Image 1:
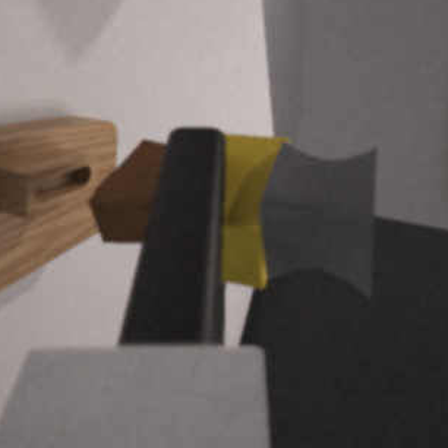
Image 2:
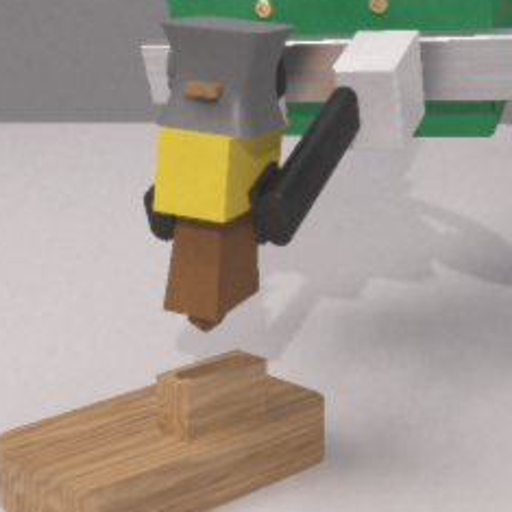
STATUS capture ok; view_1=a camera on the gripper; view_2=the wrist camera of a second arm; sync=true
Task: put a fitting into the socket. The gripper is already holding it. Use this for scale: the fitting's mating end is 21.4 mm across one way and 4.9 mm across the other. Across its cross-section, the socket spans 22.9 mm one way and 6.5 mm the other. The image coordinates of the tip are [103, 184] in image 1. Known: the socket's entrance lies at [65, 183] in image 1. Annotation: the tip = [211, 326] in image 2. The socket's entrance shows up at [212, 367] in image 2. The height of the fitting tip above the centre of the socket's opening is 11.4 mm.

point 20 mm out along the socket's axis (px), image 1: [127, 196]
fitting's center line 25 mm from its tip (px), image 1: [185, 194]
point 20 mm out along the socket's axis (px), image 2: [210, 290]
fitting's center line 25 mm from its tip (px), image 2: [216, 227]
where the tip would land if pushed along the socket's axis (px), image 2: [212, 369]
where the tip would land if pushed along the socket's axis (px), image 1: [69, 177]
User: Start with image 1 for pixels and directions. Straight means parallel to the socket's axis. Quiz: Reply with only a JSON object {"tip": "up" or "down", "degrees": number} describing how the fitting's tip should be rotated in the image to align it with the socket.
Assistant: {"tip": "up", "degrees": 4}
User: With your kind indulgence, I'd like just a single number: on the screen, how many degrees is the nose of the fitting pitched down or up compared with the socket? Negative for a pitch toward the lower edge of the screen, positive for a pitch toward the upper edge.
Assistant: -4°
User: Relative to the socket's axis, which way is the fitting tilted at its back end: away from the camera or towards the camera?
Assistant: towards
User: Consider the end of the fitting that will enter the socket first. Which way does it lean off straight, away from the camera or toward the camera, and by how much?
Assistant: Away from the camera, 4°
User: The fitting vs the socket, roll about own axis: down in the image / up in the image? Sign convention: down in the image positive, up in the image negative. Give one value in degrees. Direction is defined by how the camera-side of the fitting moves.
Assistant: 24
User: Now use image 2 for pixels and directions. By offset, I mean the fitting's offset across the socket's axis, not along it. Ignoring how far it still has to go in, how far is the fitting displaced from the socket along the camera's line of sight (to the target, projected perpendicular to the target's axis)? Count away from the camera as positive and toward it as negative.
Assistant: -2.0 mm
